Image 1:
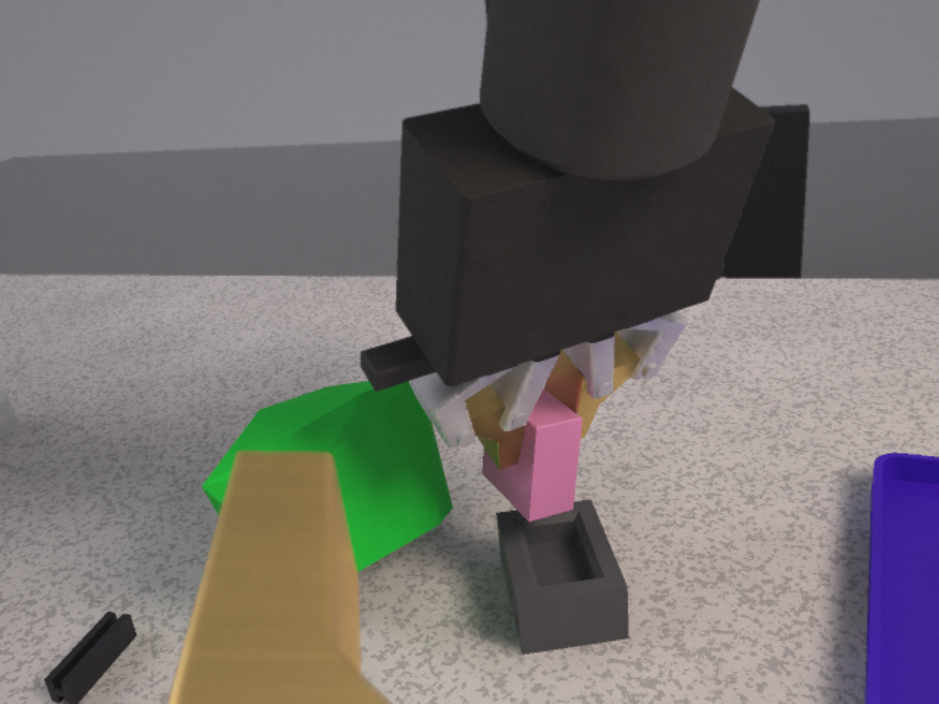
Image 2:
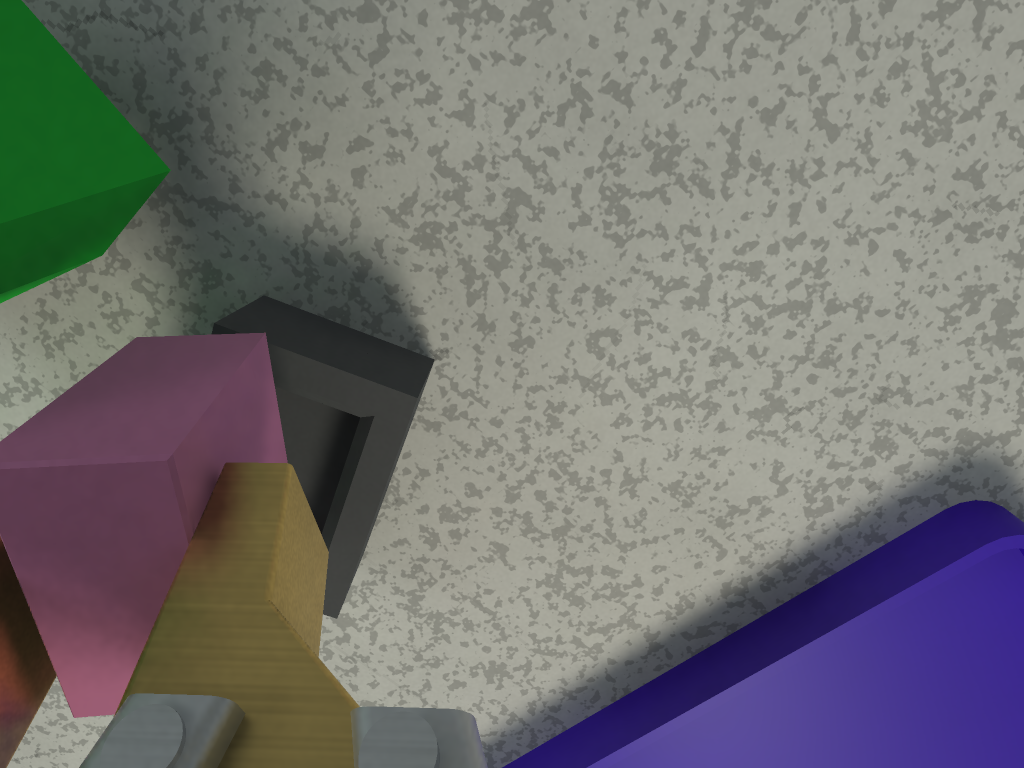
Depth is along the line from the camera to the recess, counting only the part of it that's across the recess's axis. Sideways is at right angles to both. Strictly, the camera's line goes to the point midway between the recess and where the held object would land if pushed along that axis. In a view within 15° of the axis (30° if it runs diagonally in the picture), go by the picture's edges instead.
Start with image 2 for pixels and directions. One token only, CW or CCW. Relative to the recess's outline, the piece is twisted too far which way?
CCW
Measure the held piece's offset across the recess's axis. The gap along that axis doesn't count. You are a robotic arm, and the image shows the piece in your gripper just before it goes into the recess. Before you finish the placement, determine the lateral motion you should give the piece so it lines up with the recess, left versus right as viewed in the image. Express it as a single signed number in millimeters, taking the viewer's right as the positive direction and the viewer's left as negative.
+10 mm
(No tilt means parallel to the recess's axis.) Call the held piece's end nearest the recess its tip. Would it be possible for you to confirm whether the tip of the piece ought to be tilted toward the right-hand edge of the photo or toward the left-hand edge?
It ought to be tilted toward the right-hand edge.
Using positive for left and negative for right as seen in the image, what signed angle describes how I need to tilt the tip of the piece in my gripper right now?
-8°
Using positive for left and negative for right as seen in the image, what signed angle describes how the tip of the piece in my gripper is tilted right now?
8°
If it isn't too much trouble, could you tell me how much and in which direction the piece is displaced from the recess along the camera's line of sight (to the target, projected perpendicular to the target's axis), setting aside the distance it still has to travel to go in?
9 mm toward the camera
